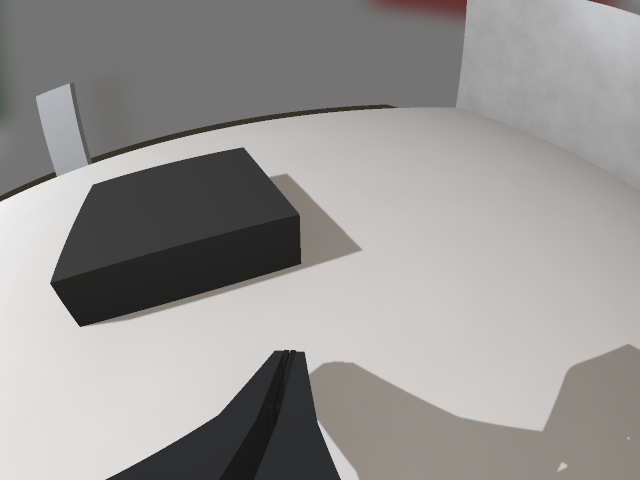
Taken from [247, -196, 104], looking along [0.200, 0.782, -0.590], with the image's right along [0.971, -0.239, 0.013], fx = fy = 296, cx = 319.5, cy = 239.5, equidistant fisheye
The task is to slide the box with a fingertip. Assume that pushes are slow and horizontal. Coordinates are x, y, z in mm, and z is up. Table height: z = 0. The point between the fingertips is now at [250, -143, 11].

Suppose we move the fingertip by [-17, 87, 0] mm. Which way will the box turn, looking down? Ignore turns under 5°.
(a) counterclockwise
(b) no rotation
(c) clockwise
a
